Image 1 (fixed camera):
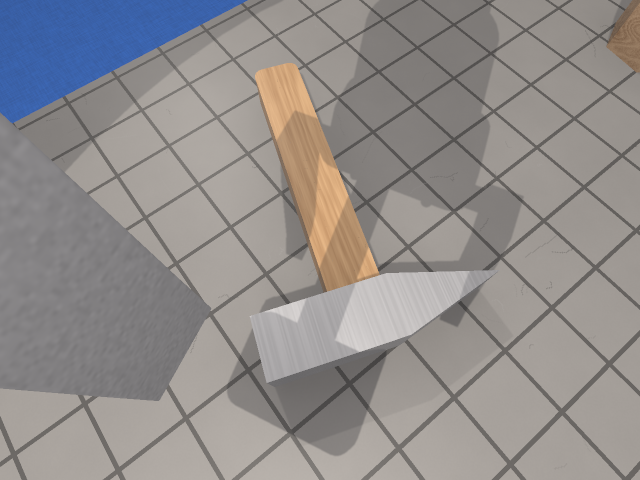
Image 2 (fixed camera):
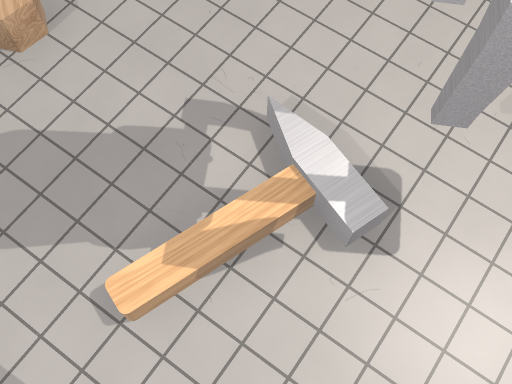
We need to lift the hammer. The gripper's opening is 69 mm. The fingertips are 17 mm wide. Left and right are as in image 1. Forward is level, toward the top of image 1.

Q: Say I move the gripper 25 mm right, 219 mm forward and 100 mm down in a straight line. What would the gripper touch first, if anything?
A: Nothing
